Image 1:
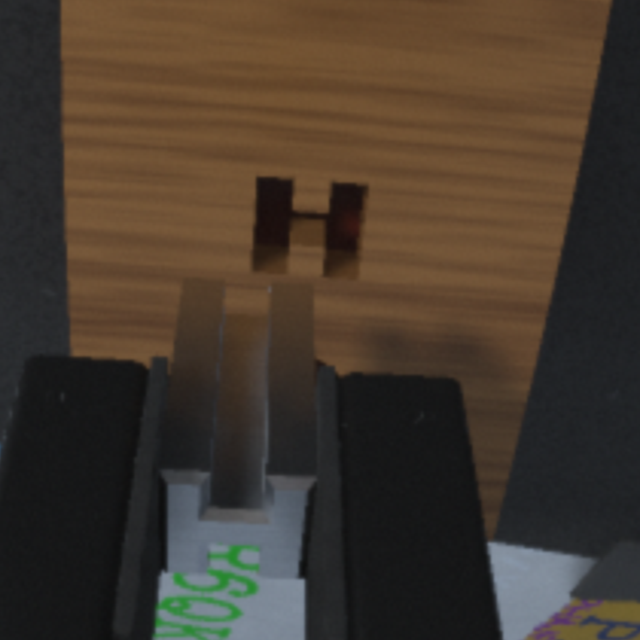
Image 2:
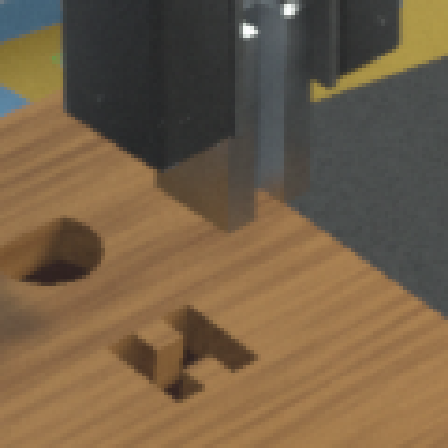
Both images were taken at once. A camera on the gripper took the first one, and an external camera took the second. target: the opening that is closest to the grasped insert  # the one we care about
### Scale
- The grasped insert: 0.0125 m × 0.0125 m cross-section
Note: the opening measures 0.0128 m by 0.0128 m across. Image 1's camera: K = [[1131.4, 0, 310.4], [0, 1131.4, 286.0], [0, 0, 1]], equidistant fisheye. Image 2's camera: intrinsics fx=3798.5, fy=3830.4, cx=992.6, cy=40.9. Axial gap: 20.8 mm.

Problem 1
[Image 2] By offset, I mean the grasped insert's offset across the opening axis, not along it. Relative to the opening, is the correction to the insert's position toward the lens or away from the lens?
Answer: Toward the lens
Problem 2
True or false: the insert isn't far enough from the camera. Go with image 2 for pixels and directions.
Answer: False
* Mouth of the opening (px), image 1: x=308, y=229
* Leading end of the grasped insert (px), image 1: x=245, y=327
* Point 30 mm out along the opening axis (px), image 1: x=303, y=386
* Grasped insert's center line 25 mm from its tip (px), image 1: x=235, y=511
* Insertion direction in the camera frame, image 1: [0.02, -0.53, 0.85]
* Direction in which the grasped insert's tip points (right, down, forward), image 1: [-0.01, -0.58, 0.81]
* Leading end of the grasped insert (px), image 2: x=232, y=193
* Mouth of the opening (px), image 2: x=183, y=352
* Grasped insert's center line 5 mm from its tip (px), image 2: x=232, y=158
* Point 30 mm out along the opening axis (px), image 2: x=198, y=149
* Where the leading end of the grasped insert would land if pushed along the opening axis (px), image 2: x=221, y=331
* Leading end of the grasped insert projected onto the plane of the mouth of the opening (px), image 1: x=257, y=226
